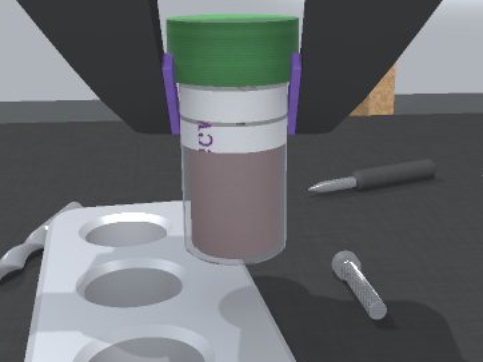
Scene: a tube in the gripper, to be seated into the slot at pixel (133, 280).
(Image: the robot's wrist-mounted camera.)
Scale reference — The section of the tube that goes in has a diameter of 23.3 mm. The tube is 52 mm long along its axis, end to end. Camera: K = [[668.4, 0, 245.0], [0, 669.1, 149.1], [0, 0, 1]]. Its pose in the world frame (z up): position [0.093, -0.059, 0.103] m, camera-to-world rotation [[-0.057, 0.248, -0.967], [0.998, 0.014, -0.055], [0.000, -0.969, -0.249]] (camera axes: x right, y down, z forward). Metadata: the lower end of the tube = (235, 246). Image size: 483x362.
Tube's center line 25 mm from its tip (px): (233, 140)
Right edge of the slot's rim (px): (182, 278)
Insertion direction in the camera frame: [0.00, 0.97, 0.25]
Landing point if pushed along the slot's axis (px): (235, 295)
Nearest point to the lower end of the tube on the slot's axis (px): (131, 233)
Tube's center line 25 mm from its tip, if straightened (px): (234, 140)

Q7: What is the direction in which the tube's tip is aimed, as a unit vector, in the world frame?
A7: [-0.01, 0.01, -1.00]

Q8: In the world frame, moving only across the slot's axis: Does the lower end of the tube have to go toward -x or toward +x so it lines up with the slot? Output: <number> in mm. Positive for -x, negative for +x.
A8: 6.5

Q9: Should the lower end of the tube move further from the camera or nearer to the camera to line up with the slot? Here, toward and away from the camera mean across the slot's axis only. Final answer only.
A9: Further

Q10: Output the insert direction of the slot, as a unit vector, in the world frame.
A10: [0.00, 0.00, -1.00]

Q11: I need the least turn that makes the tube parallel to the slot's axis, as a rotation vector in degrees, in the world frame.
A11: [0, 0, 0]

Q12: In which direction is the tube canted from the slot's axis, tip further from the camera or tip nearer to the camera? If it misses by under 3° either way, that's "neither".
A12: neither

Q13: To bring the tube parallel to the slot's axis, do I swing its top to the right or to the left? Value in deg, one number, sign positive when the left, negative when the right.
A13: 0

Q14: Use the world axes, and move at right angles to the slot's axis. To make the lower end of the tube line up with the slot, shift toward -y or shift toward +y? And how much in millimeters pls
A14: 25.6 mm -y
